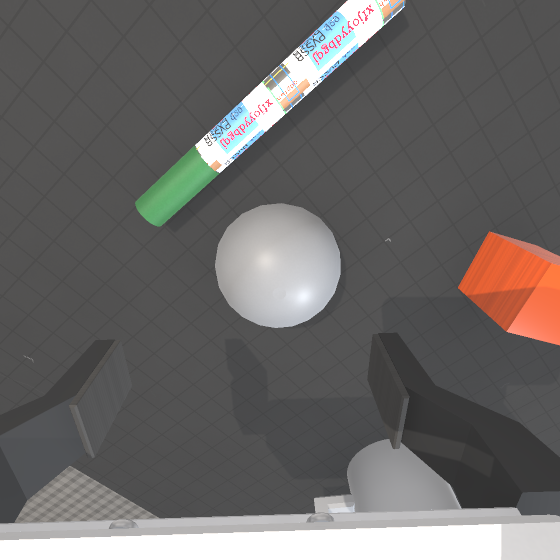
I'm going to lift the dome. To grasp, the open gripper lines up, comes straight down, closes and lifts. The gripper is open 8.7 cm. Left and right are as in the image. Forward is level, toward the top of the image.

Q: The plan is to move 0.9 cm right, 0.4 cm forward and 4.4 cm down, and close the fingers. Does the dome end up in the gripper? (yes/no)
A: no
